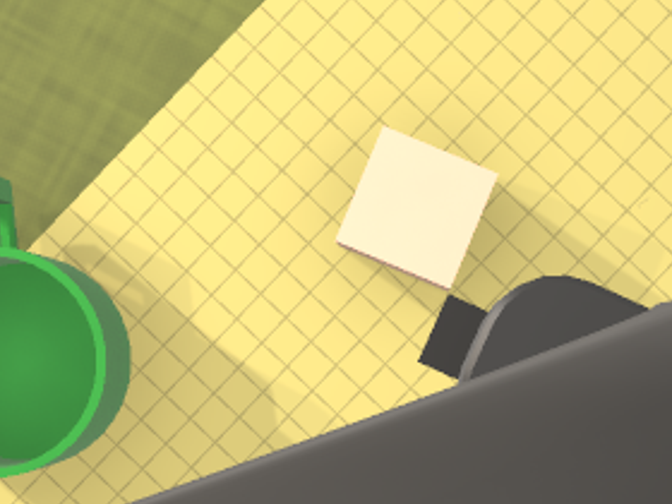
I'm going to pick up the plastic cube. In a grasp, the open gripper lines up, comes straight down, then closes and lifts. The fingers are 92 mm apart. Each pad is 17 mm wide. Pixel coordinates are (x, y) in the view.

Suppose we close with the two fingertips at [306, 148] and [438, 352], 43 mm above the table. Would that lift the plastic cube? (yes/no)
no
